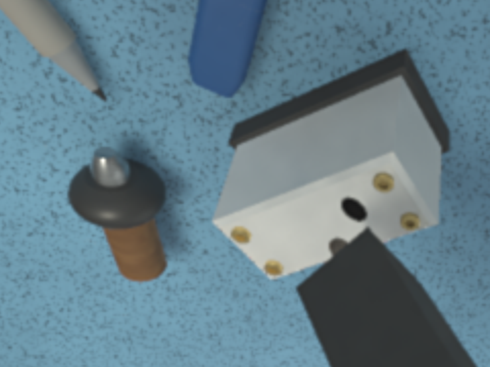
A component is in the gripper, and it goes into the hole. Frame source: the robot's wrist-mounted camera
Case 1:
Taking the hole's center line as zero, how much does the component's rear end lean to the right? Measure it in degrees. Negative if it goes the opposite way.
21
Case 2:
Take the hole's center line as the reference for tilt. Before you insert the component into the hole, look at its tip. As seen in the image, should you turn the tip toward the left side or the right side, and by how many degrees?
The right side, 21 degrees
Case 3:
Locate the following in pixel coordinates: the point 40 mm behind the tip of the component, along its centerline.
(400, 354)
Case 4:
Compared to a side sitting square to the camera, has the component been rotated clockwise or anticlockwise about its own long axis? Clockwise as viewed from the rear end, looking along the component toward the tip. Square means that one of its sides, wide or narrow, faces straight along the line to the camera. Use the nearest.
Anticlockwise
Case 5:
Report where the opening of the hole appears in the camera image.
(354, 209)
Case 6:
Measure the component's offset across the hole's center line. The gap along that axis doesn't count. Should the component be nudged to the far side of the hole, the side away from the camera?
Yes
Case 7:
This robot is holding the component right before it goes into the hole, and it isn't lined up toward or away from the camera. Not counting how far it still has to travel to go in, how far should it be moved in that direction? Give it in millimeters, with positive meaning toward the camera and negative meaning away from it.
-2.8 mm
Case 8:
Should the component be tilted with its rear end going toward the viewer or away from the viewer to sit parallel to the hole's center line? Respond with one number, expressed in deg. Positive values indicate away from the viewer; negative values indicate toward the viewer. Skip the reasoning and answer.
17
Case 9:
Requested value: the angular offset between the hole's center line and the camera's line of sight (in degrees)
42°
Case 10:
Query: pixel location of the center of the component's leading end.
(340, 248)
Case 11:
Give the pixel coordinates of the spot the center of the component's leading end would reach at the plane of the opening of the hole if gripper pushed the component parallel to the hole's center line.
(348, 200)
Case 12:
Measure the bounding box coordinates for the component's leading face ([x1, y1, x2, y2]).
[328, 237, 353, 260]
